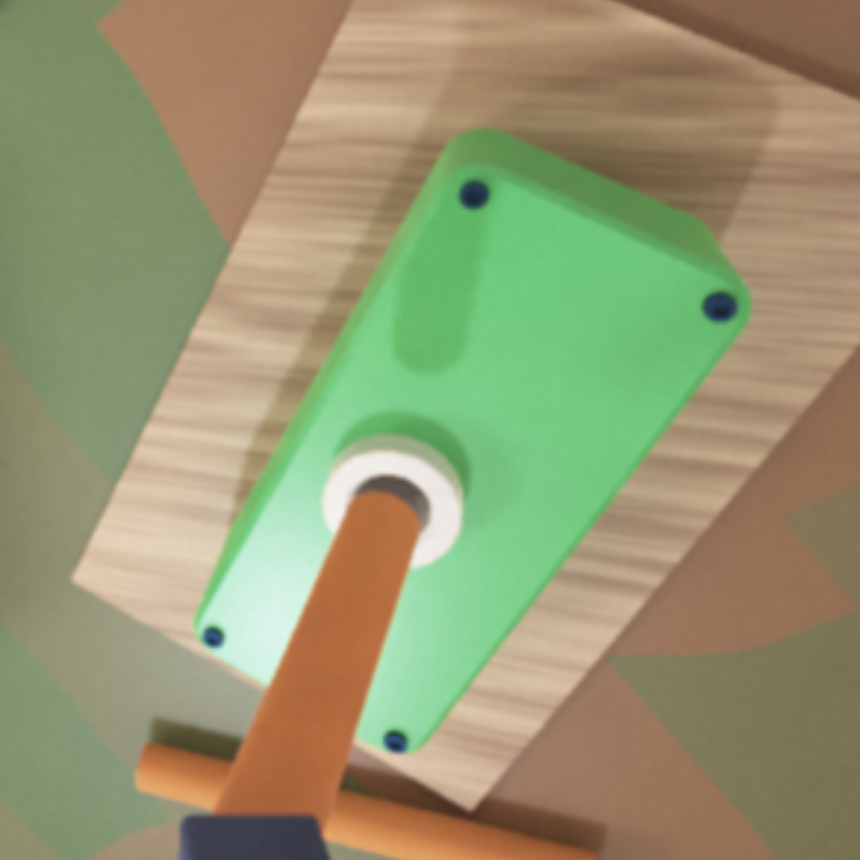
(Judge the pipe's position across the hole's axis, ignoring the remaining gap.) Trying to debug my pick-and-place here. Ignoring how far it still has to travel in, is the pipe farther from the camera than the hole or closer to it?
Closer

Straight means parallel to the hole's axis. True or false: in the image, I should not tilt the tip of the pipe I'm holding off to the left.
False

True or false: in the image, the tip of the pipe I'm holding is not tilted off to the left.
True

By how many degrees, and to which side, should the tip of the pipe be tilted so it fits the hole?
6.2° to the left

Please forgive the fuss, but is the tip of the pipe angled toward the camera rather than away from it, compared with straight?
Yes

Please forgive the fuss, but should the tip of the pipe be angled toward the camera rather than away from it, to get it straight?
No
